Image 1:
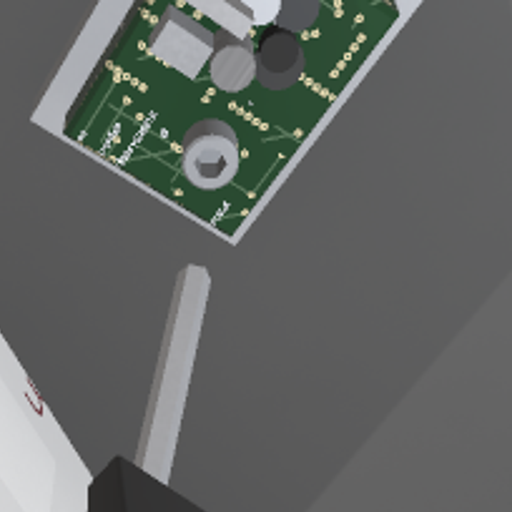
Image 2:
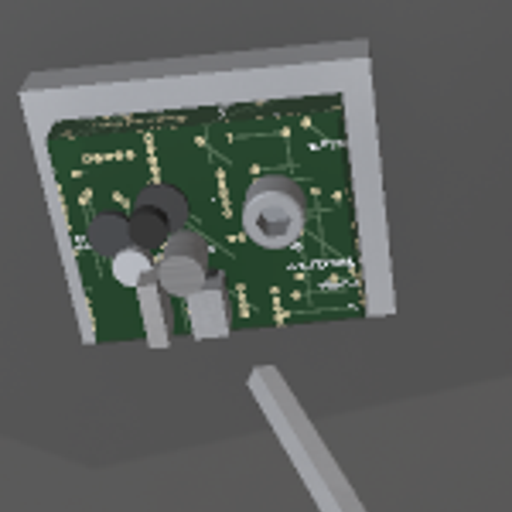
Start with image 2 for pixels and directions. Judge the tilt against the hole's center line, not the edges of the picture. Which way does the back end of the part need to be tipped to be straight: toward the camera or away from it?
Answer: The back end needs to be tipped away from the camera.

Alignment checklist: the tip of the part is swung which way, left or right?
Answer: left

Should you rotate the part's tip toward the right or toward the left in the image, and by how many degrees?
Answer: Toward the right, 18°

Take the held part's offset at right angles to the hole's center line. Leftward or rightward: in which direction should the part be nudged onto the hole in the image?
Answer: Leftward

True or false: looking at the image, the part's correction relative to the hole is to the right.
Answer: False

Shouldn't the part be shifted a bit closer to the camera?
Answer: Yes
